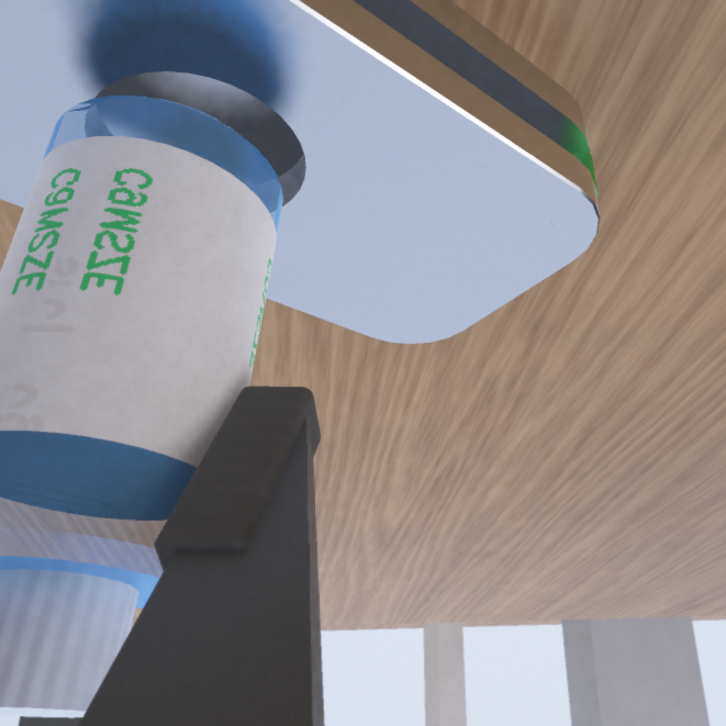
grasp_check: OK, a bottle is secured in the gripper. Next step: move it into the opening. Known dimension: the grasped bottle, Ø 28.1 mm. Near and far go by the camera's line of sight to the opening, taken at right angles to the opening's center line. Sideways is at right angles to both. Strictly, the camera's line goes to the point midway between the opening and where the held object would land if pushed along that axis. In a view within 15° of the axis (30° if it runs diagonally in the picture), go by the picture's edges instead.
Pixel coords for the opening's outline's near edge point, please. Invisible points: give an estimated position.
(213, 78)

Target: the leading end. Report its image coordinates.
(176, 167)

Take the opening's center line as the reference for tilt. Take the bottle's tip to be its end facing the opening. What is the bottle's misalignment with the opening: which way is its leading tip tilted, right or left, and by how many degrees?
Right, 4 degrees

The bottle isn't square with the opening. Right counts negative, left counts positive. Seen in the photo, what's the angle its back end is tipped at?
4°

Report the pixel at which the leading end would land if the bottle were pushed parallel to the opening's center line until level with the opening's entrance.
(182, 125)

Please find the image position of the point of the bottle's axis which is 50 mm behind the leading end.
(77, 533)

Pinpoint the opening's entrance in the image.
(200, 155)

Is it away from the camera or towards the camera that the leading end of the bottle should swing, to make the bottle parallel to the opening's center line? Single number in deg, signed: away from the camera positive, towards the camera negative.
2

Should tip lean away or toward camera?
away

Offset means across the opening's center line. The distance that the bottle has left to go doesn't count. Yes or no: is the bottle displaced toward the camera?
Yes

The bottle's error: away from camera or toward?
Toward the camera.

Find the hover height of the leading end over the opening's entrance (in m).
0.008 m

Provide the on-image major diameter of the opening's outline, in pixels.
227 px

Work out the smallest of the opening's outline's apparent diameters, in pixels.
139 px

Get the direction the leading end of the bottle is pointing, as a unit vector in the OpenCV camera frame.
[0.01, -0.90, 0.44]

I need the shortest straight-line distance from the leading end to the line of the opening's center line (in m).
0.006 m
